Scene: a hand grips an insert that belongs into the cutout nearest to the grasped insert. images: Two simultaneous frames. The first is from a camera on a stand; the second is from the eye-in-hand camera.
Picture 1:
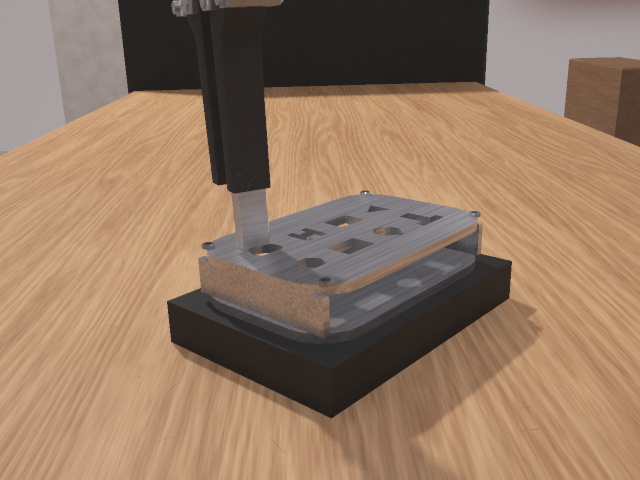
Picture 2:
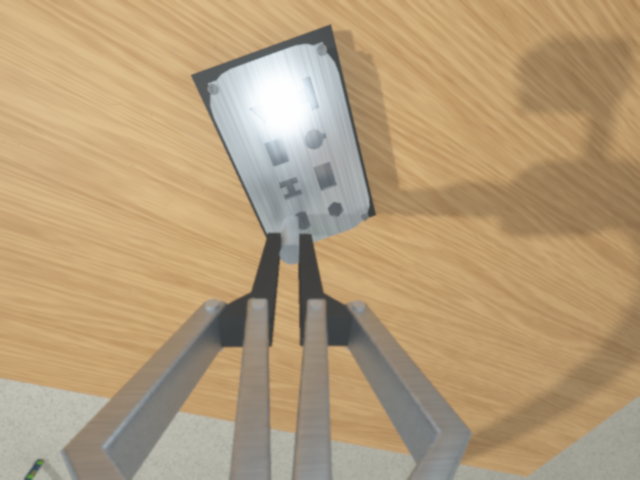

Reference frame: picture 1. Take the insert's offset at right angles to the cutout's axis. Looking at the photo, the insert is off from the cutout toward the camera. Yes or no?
No
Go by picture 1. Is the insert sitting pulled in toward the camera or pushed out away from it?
Pushed out away from the camera, 5.3 mm.
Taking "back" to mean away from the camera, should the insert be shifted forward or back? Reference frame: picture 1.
forward
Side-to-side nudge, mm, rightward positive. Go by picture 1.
4.4 mm
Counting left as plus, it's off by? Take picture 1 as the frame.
4.4 mm
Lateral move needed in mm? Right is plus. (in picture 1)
4.4 mm
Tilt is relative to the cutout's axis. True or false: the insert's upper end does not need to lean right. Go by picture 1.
false
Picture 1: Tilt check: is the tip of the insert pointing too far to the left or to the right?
right
